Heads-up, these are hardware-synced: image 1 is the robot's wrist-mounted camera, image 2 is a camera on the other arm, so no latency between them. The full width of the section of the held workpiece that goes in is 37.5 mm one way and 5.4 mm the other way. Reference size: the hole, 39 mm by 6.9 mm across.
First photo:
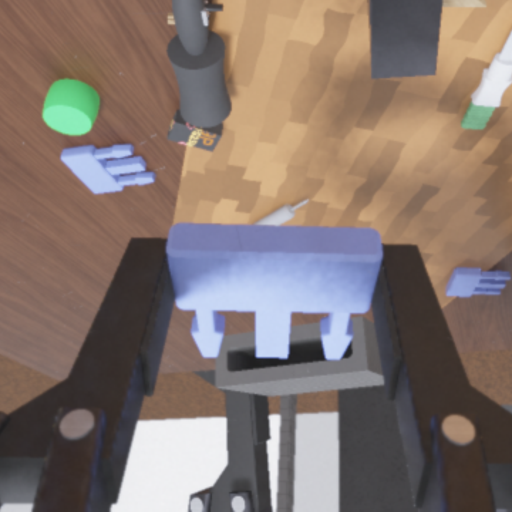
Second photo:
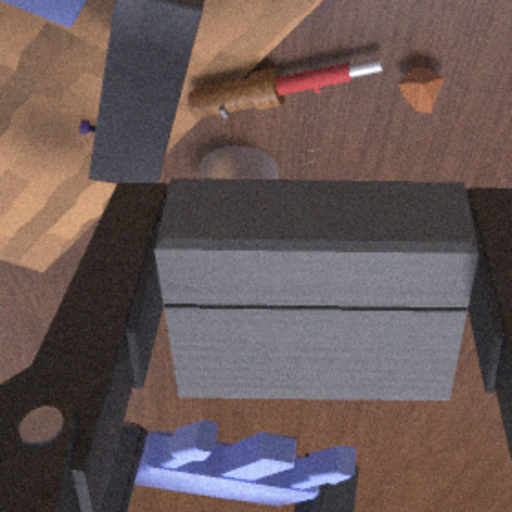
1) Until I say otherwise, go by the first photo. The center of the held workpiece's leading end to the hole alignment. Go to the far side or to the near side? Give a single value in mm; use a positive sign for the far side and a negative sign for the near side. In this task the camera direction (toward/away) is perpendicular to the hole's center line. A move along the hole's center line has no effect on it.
7.3
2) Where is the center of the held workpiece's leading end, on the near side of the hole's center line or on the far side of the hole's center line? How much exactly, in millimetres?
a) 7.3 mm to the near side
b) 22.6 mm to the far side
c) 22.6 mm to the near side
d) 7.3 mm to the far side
a
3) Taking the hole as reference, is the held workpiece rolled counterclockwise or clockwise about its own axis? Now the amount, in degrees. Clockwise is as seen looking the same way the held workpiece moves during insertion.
0 deg
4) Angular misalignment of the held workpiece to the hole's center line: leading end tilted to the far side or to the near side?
far side
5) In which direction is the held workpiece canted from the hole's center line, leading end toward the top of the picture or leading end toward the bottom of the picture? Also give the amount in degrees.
down, 26 deg
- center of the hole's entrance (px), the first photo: (287, 352)
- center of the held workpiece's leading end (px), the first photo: (272, 347)
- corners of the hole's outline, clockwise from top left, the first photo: (226, 348), (350, 331), (353, 357), (226, 372)
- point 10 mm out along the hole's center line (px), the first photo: (272, 348)
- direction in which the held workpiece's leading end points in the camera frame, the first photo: [-0.05, 0.69, 0.72]
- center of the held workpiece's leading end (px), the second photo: (279, 448)
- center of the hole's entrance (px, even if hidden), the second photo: (315, 361)
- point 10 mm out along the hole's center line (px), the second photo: (314, 392)
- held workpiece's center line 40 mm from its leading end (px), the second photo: (212, 473)
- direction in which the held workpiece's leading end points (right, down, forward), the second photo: [0.44, -0.51, -0.74]
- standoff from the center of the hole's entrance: 25.2 mm
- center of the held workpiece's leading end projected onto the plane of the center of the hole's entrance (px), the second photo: (276, 374)
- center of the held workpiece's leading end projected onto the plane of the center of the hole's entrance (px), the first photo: (309, 359)
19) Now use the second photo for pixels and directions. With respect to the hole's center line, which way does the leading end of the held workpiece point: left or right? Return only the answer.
right
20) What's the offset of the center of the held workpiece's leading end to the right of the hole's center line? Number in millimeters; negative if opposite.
-6.9
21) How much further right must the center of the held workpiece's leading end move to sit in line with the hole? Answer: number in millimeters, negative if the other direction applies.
6.9
